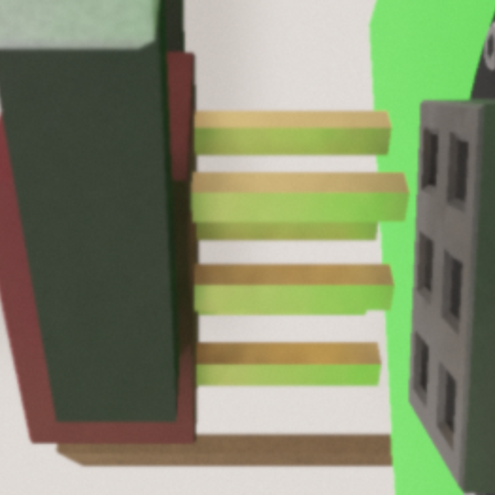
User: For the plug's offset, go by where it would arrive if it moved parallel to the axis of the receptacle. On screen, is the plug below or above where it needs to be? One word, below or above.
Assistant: above
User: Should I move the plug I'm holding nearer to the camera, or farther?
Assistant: I should move it nearer.
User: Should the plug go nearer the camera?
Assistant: Yes
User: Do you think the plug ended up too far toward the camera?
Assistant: No
